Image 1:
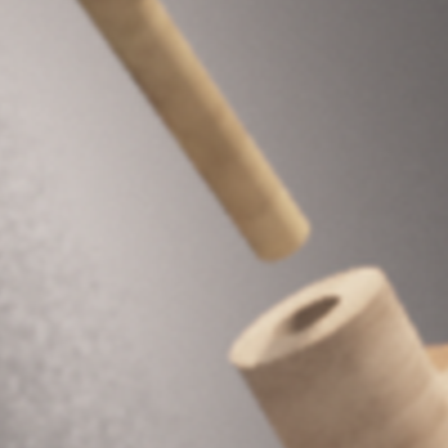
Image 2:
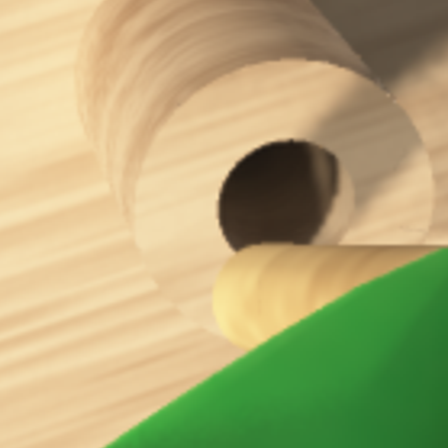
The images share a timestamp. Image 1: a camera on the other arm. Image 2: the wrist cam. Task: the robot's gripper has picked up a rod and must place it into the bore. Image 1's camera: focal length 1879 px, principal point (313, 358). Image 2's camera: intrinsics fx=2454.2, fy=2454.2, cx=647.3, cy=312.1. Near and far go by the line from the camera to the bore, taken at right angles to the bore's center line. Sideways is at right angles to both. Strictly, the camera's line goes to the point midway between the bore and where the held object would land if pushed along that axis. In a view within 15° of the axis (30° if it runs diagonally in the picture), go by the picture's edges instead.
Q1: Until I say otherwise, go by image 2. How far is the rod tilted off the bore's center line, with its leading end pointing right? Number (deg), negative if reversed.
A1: -19
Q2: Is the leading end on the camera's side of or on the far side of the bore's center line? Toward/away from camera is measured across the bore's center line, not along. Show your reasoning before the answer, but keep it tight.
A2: Image 2: leading end at (264, 299), bore at (287, 205)
Image 1: leading end at (281, 239), bore at (306, 316)
Let g be the gap along the axis, d the offset away from image 2's camera, and s the offset to the right in image 2
s ≈ -4.6 mm
In image 2 it looks 4.6 mm out along the axis: 0.38 g + 0.92 d + 0.03 s = 4.6
In image 1 it looks 9.9 mm out along the axis: 0.96 g + 0.19 d - 0.21 s = 9.9
Solving: g = 9.0 mm, d = 1.4 mm
Answer: far side
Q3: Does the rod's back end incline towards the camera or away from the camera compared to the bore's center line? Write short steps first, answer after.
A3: Leading end at (264, 299)
10 mm back along its center line: (323, 302)
If it were straight, that would be at (295, 354)
The difference has a component of 26.3 px towards the camera
At about 14.03 px/mm, that's 26.3 / 14.03 = 1.9 mm
Its back end leans asin(1.9 / 10) = 11° that way, so its leading end points away from the camera
Answer: towards
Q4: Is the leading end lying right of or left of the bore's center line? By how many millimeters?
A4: left, 4.6 mm
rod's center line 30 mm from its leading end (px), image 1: (161, 64)
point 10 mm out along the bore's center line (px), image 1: (267, 248)
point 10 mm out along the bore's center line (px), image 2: (317, 253)
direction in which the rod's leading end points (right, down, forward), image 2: [-0.51, -0.03, 0.86]
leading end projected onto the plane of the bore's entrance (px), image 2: (239, 254)
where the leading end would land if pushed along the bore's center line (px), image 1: (315, 299)
